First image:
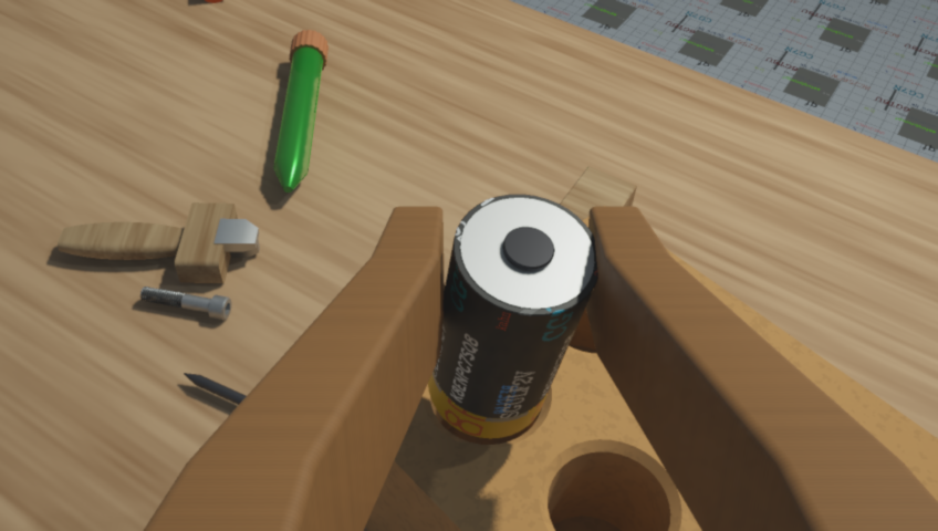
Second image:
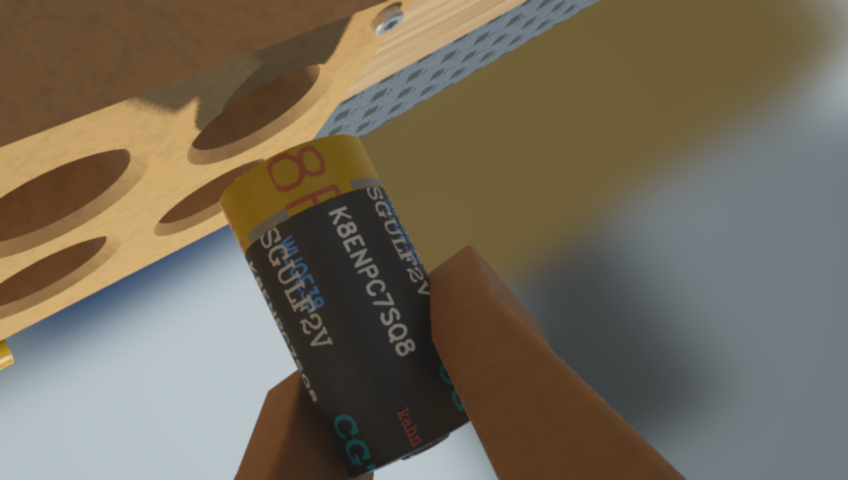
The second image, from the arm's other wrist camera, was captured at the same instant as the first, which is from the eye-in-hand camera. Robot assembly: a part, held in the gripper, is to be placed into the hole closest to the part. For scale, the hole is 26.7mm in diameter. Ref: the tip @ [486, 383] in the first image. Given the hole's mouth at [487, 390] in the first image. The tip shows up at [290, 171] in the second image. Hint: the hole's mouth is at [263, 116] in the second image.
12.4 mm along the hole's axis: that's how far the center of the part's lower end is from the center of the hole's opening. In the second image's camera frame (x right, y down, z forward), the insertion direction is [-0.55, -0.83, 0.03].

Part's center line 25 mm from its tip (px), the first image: [504, 325]
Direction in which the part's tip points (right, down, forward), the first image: [-0.13, 0.57, 0.81]
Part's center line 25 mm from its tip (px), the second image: [354, 303]
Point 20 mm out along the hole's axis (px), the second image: [324, 209]
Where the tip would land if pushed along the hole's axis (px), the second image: [250, 111]
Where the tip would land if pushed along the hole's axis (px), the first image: [483, 414]
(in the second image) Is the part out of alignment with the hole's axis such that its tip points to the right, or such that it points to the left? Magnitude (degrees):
7 deg right
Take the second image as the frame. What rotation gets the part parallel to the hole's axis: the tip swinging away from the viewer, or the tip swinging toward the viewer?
Toward
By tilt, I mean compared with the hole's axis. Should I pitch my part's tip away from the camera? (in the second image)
No.
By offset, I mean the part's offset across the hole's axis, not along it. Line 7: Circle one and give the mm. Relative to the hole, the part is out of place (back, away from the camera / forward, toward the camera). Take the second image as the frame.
Forward, toward the camera, 7 mm
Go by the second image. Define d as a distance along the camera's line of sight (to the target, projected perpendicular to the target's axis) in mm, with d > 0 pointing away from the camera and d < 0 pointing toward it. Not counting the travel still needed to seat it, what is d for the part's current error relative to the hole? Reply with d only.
-7
